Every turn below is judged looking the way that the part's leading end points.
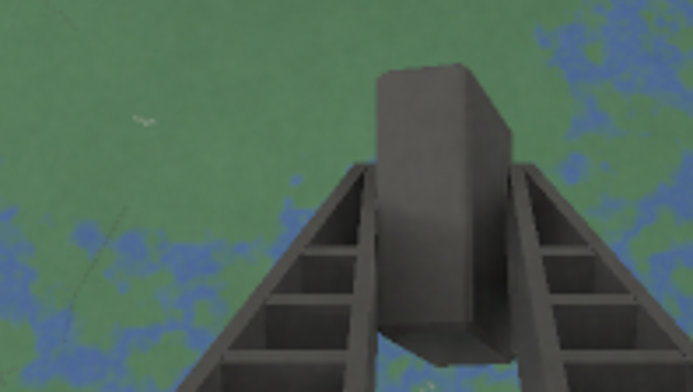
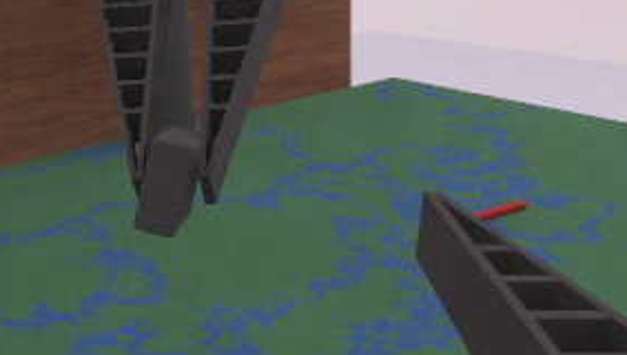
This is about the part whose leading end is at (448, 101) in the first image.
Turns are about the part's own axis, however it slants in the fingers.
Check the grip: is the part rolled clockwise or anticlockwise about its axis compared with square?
anticlockwise
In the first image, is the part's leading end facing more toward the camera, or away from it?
away
